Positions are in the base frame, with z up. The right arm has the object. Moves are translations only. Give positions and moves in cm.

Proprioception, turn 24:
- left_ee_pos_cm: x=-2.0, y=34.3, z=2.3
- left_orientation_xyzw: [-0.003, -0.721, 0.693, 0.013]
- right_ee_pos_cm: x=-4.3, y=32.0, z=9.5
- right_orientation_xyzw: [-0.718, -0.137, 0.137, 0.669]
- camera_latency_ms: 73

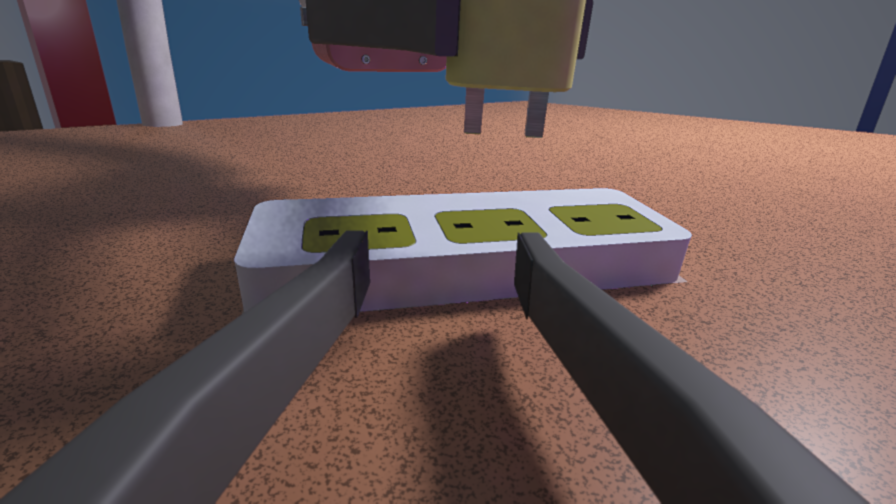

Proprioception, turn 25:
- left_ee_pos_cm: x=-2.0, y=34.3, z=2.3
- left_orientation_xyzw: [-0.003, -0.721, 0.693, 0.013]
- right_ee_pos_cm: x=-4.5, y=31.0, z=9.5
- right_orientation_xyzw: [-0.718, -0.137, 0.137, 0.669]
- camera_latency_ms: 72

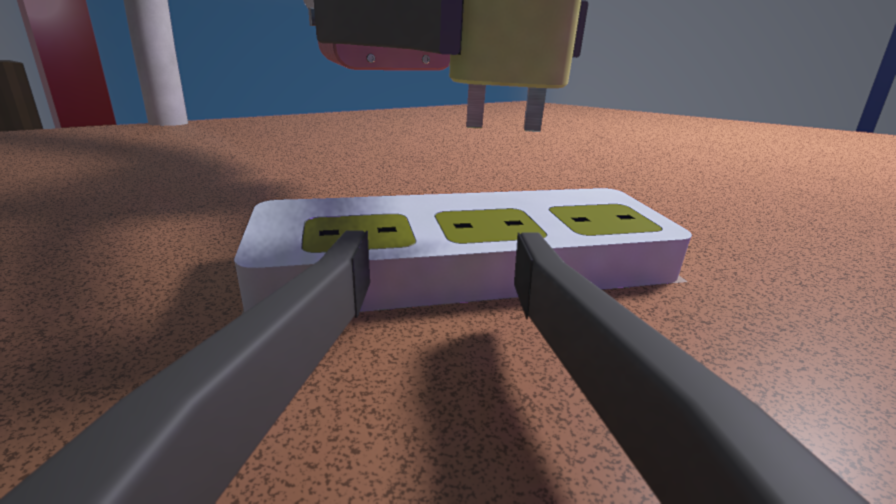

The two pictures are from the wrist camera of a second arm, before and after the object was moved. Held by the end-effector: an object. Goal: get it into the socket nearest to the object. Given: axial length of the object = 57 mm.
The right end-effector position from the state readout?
x=-4.5, y=31.0, z=9.5
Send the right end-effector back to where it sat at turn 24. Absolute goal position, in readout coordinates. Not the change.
x=-4.3, y=32.0, z=9.5
